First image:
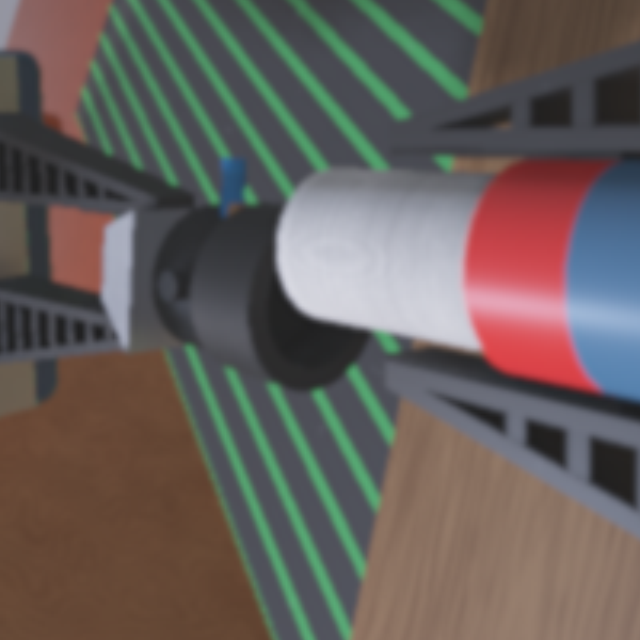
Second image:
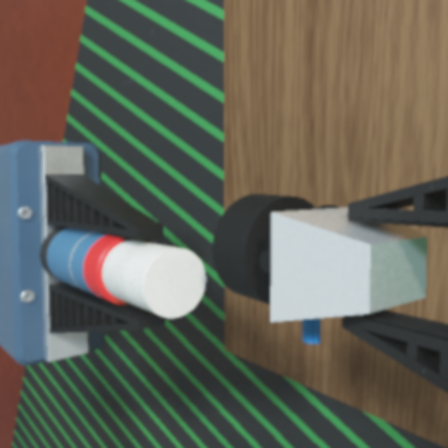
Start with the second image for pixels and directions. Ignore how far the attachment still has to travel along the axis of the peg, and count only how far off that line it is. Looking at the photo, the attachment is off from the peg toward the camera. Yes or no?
No
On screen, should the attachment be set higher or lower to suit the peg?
lower
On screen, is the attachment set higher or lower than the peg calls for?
higher
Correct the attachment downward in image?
Yes
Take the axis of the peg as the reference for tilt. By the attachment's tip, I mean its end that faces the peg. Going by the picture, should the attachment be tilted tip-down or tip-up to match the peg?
tip-down
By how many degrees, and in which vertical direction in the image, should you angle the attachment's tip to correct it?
2° down
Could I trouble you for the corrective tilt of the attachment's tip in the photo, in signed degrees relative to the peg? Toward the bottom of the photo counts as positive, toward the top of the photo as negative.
+2°
